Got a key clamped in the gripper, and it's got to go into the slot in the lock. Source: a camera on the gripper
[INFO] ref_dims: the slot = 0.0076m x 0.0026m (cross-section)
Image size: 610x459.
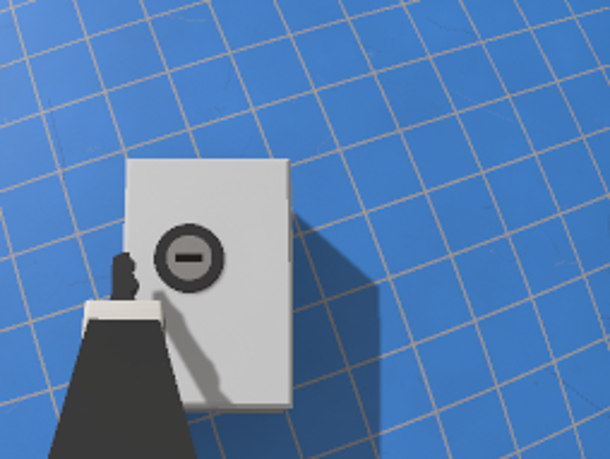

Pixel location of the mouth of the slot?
[189, 257]
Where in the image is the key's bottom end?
[125, 255]
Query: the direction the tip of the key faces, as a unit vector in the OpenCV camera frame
[0.00, -0.44, 0.90]
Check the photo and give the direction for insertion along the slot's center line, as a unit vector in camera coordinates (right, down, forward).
[0.09, 0.23, 0.97]
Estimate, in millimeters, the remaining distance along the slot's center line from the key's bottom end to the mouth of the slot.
Can't tell exactly from nearly end-on: roughly 0 to 16 mm. A look from the side would help.
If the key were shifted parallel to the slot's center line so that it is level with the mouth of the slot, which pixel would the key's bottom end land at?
[128, 262]
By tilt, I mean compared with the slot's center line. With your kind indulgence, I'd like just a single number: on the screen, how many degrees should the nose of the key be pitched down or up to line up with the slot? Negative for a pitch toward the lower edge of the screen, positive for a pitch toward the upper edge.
-40°
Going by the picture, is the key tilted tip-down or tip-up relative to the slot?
tip-up
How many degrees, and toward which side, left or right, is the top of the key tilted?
4 degrees, right
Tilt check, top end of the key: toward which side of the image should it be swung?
Left
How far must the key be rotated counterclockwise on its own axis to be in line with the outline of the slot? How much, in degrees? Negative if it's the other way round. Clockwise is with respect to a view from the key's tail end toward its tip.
1
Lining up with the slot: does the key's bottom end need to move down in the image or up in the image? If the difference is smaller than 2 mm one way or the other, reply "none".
none
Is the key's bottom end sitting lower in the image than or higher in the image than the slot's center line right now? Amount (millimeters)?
Lower, 1.1 mm
